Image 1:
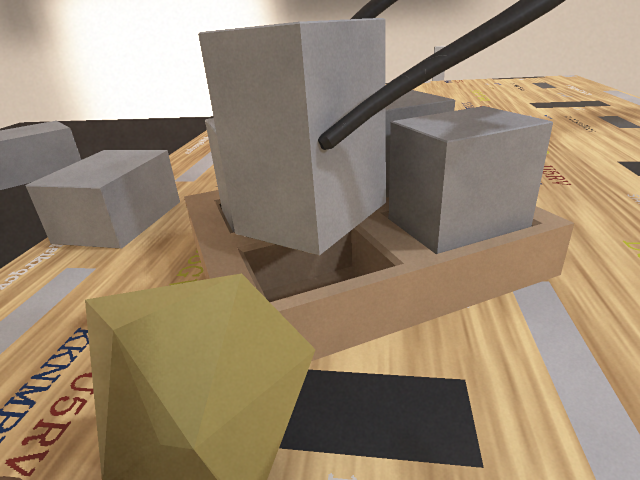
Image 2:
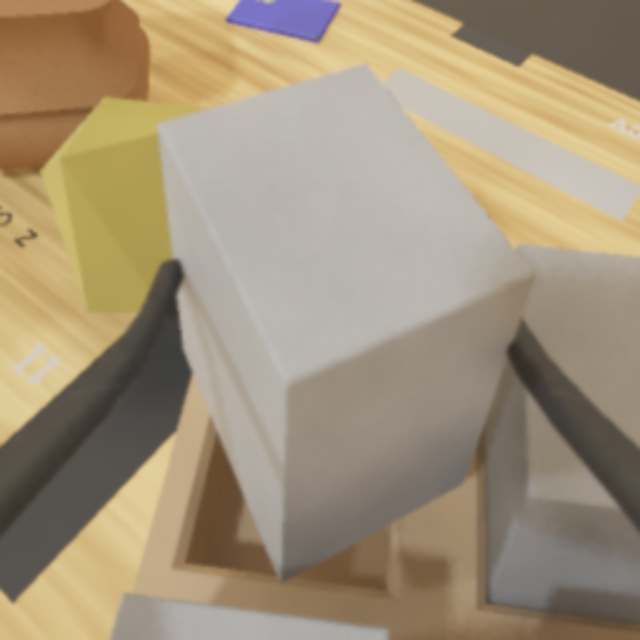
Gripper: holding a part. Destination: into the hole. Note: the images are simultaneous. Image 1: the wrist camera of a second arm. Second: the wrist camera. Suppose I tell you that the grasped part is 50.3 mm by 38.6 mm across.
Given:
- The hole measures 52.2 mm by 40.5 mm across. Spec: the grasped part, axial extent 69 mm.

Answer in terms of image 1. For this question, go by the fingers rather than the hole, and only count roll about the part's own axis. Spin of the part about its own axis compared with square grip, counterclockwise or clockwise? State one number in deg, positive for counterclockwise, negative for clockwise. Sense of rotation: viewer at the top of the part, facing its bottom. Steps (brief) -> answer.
Across its bottom, its midline runs from [277, 211] to [355, 226]
Square in the fingers, that would run from [294, 204] to [338, 235]
So it's rolled about 28° counterclockwise
=> 28
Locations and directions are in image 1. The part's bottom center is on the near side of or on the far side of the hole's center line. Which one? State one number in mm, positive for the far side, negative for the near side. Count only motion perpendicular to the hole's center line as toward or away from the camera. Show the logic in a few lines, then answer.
Image 1: bottom at [314, 218], hole at [315, 255]
Image 2: bottom at [316, 415], hole at [306, 442]
Let g be the gap along the axis, d the offset away from image 1's camera, and s the offset to the right in image 1
s ≈ 0.6 mm
In image 1 it looks 14.6 mm out along the axis: 0.86 g + 0.51 d = 14.6
In image 2 it looks 2.2 mm across the axis (right is positive): 0.87 d - 0.49 s = 2.2
Solving: g = 15.3 mm, d = 2.9 mm
=> 2.9
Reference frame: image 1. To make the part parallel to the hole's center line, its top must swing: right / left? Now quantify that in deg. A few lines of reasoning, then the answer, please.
Bottom at [314, 218]
50 mm back along its center line: [302, 86]
If it were straight, that would be at [304, 86]
The difference has a component of 1.7 px left
At about 2.91 px/mm, that's 1.7 / 2.91 = 0.6 mm
Its top leans asin(0.6 / 50) = 1° that way, so its bottom points right
=> Right, 1°
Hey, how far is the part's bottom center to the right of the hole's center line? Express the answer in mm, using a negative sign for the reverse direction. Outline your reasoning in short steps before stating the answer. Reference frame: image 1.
Bottom at [314, 218], hole at [315, 255]
Gap along the axis ≈ 15.3 mm
Pushed straight in, it lands at [316, 251]
Its miss has a component of 1.3 px right
Scale that way ≈ 2.41 px/mm
Offset = 1.3 / 2.41 = 0.5 mm
=> 0.5
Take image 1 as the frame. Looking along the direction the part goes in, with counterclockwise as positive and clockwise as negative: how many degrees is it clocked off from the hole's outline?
34°
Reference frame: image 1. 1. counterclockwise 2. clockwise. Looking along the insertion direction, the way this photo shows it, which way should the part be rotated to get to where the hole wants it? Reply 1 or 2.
2
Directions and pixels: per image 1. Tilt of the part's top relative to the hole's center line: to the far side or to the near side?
Far side
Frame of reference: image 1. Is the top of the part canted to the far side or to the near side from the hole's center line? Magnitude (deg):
Far side, 2°
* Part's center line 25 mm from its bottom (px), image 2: [321, 349]
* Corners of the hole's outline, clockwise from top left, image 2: [240, 326], [406, 346], [389, 587], [183, 559]
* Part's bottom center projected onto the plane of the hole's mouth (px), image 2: [316, 450]
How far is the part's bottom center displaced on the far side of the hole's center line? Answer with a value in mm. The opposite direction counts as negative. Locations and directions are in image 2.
-1.8
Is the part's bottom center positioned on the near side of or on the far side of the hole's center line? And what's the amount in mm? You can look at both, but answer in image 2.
Near side, 1.8 mm
